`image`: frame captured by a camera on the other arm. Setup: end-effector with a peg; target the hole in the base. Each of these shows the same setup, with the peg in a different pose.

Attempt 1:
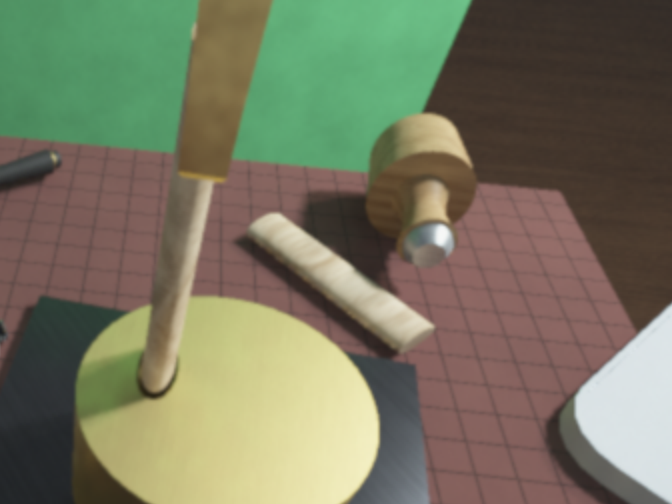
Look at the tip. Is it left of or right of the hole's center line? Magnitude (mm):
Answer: 0.0 mm
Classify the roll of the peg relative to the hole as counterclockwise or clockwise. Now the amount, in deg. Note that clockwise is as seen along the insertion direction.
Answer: 0°
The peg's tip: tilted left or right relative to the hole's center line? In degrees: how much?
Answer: 0°
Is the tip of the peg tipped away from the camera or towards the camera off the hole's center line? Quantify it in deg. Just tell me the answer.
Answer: 0°
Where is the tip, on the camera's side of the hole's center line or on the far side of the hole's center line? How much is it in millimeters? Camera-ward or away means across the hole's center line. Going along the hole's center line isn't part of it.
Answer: 0.0 mm
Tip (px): (158, 364)
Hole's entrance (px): (157, 368)

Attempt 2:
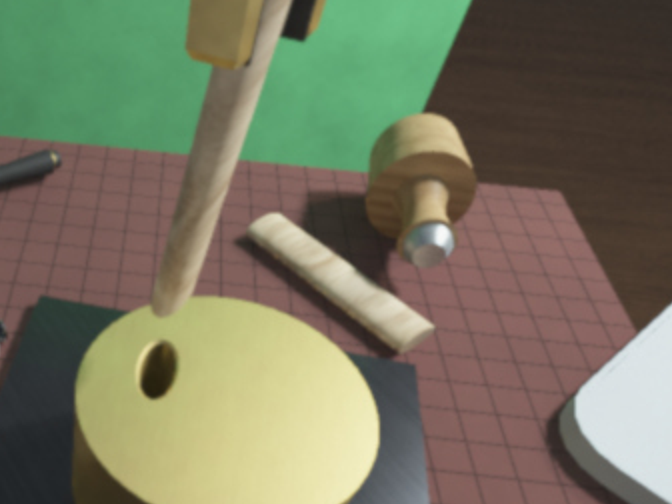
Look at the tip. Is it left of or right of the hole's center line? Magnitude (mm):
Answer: Right, 0.5 mm
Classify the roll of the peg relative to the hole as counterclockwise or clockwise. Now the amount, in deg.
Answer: Clockwise, 15°
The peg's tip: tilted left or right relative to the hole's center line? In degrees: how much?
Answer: Left, 4°
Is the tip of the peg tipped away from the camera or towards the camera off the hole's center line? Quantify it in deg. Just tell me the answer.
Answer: Away, 8°
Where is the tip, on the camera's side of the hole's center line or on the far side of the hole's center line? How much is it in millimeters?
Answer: Far side, 9.7 mm
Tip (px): (173, 290)
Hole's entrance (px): (157, 368)

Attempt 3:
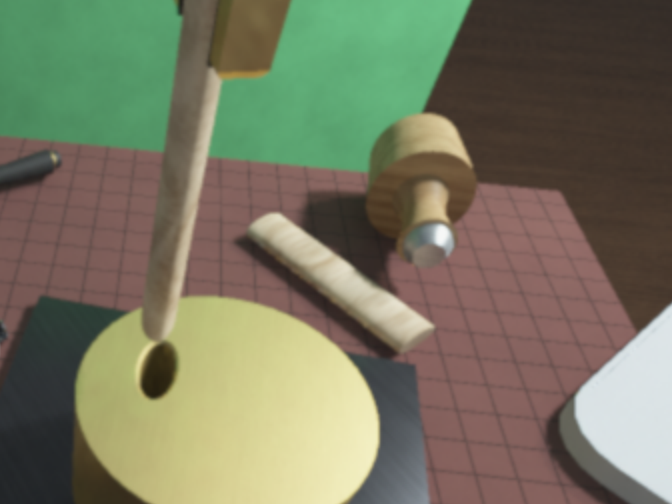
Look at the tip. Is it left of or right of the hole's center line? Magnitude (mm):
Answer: Left, 2.7 mm
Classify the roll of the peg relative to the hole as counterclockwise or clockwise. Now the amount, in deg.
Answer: Counterclockwise, 3°
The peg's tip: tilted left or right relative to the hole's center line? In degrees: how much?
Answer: 0°
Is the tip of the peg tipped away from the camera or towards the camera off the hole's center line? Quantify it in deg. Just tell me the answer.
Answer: 0°
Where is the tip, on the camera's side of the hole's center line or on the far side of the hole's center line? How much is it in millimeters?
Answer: Far side, 1.4 mm
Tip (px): (158, 313)
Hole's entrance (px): (157, 368)

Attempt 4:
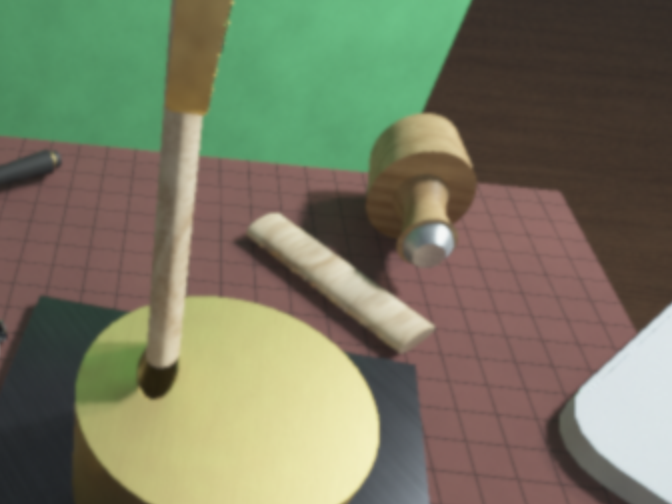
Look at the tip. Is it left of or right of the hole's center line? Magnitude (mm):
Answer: Right, 0.6 mm
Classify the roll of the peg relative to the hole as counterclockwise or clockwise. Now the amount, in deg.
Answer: 0°
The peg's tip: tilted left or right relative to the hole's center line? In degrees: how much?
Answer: Right, 5°
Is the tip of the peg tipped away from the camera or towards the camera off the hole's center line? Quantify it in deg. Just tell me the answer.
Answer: Towards, 23°
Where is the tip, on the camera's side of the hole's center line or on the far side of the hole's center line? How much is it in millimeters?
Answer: Far side, 2.2 mm
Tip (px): (162, 352)
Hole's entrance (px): (157, 368)

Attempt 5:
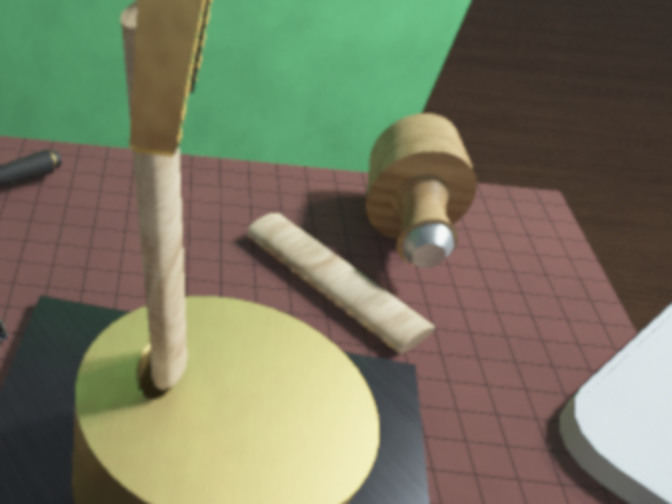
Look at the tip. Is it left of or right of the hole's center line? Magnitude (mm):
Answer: Right, 3.5 mm
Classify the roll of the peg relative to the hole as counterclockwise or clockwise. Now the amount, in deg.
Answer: Clockwise, 1°
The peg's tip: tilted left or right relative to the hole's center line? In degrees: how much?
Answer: Right, 11°
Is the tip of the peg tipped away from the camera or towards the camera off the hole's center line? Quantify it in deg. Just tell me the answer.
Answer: Towards, 5°
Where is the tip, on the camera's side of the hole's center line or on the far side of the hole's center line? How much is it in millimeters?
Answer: 0.0 mm
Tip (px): (169, 363)
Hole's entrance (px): (157, 368)

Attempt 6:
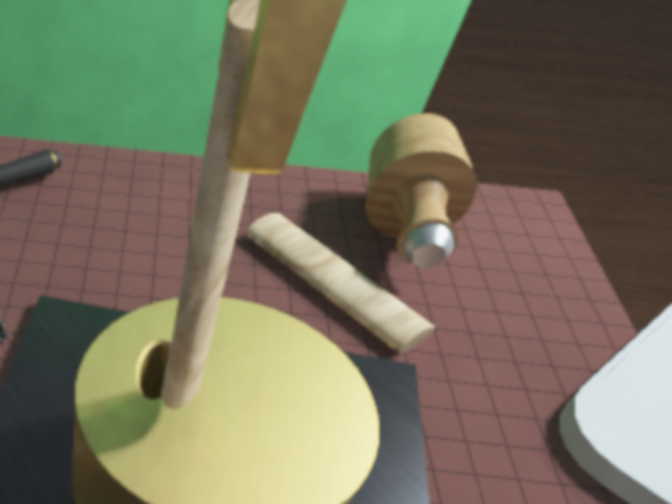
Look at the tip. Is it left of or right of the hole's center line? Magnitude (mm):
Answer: Right, 8.5 mm
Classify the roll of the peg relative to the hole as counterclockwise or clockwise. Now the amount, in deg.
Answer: Clockwise, 10°
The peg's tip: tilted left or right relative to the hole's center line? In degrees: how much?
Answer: Right, 1°
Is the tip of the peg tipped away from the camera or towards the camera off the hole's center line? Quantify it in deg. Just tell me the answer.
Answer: Towards, 4°
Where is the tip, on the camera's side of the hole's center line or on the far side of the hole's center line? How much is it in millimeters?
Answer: Camera's side, 12.6 mm
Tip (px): (182, 382)
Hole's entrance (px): (157, 368)

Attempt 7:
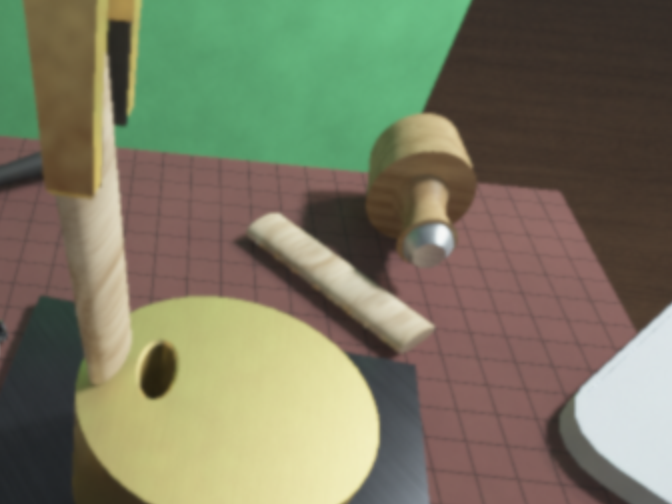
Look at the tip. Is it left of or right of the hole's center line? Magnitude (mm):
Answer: Left, 16.0 mm
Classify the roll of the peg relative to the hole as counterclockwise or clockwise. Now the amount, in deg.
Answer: Clockwise, 13°
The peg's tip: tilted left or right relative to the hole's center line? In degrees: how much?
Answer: Right, 8°
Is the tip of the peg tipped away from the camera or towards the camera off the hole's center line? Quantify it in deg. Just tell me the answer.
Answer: Away, 8°
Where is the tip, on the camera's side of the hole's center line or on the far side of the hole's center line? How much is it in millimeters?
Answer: Far side, 1.0 mm
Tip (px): (110, 355)
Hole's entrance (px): (157, 368)

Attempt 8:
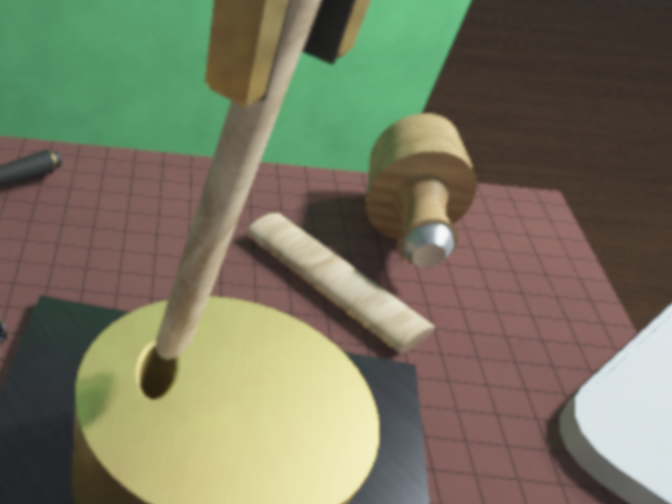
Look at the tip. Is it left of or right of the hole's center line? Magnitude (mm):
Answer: Right, 3.6 mm
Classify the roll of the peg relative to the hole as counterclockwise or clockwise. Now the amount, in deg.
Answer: Clockwise, 11°
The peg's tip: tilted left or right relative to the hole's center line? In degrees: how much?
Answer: Left, 6°
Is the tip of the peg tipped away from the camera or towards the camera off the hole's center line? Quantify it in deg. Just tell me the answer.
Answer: Towards, 1°
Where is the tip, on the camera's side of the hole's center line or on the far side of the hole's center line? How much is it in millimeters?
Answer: Camera's side, 2.6 mm
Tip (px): (176, 332)
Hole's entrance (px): (157, 368)
